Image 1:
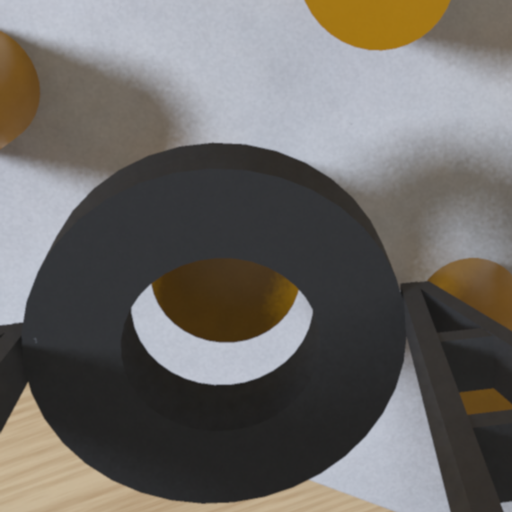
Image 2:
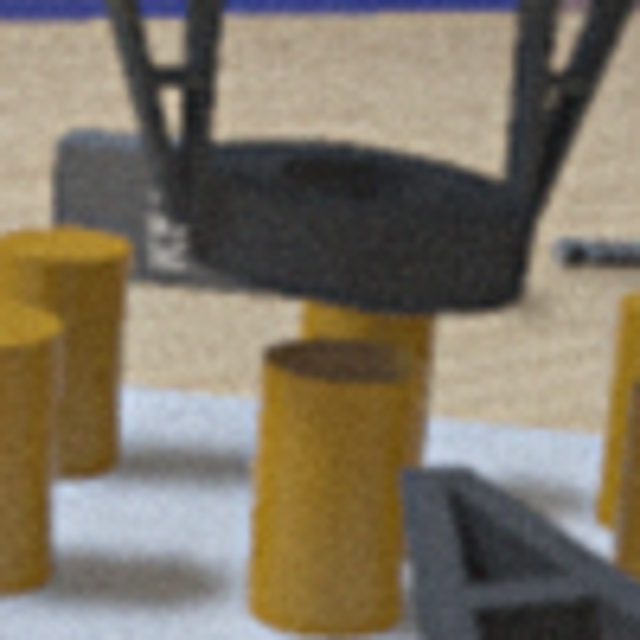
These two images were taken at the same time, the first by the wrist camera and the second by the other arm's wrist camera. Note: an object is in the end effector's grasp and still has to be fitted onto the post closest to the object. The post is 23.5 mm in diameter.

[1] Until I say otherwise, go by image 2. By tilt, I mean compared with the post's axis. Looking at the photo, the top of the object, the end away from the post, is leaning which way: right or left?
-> right
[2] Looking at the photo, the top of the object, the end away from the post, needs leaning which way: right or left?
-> left
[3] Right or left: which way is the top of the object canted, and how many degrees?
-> Right, 4 degrees
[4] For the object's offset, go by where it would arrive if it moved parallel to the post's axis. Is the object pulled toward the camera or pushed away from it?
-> pushed
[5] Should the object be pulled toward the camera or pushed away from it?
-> pulled
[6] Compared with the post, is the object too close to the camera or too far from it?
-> Too far
